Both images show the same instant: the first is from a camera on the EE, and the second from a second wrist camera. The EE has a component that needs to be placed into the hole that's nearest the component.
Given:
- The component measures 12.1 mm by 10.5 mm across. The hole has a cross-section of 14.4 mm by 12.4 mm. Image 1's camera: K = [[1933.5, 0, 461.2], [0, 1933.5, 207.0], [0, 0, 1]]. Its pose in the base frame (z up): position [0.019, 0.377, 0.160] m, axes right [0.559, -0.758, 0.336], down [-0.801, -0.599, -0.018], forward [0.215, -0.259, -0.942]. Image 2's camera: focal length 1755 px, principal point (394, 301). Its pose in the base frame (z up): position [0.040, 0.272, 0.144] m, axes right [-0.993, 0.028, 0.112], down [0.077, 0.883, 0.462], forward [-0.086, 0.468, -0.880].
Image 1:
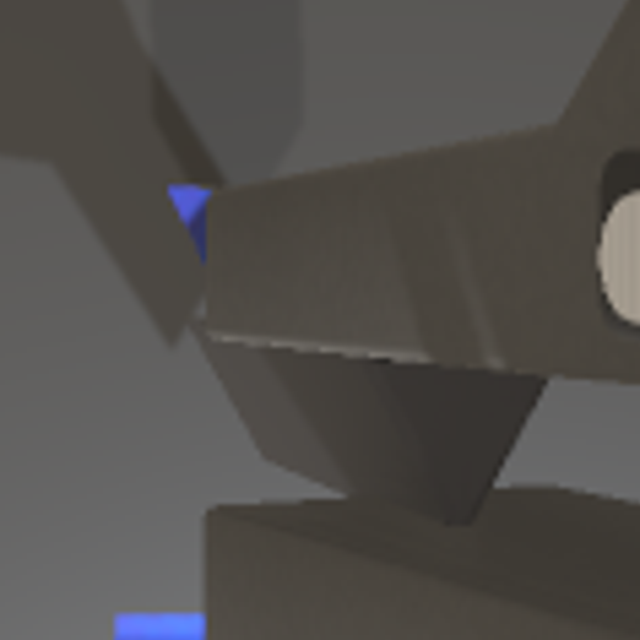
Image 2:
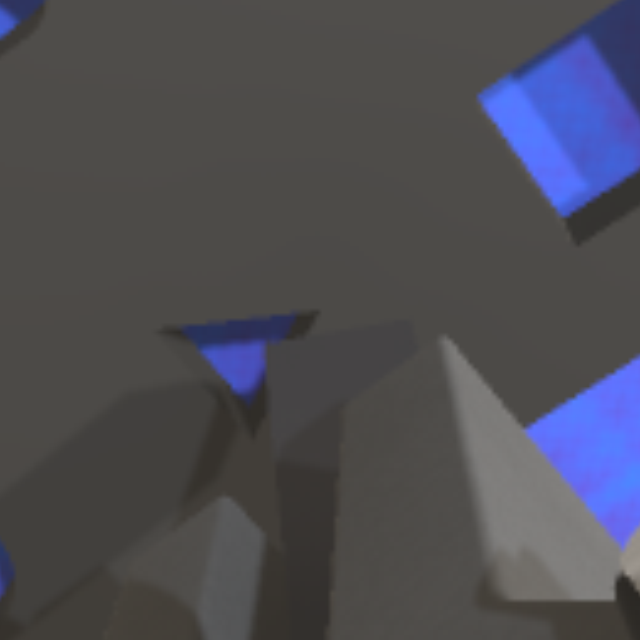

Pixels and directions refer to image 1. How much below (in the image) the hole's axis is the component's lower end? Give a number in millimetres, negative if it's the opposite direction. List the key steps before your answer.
Tip at (262, 364), hole at (250, 241)
Gap along the axis ≈ 9.5 mm
Pushed straight in, it lands at (234, 357)
Its miss has a component of 115.9 px toward the bottom of the picture
Scale that way ≈ 12.61 px/mm
Offset = 115.9 / 12.61 = 9.2 mm
Final answer: 9.2
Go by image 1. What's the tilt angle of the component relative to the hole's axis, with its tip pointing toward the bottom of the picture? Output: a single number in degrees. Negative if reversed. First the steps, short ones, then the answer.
Tip at (262, 364)
30 mm back along its center line: (381, 394)
If it were straight, that would be at (381, 394)
The difference has a component of 0.0 px toward the bottom of the picture
At about 16.7 px/mm, that's 0.0 / 16.7 = 0.0 mm
Its tail end leans asin(0.0 / 30) = 0° that way
Final answer: 0
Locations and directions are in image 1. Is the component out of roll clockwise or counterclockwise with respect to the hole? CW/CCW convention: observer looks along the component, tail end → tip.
Counterclockwise
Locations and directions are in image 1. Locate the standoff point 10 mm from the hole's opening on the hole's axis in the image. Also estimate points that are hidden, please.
(282, 241)
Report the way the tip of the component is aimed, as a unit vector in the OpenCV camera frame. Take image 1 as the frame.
[-0.34, 0.02, 0.94]
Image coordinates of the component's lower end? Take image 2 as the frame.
(342, 364)
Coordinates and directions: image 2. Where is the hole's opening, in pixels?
(242, 361)
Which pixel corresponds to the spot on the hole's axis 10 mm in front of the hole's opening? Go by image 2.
(246, 421)
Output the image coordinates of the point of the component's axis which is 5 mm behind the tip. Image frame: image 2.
(347, 395)
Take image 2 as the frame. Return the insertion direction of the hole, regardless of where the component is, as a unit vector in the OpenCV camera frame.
[-0.11, -0.46, 0.88]
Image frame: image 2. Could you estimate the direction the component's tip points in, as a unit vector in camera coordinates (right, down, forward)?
[-0.11, -0.46, 0.88]
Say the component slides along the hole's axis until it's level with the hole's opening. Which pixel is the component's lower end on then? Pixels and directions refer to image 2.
(333, 310)
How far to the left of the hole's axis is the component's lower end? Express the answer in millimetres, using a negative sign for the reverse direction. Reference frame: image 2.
-8.4
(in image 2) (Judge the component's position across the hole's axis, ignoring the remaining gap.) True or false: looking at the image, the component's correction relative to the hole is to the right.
False
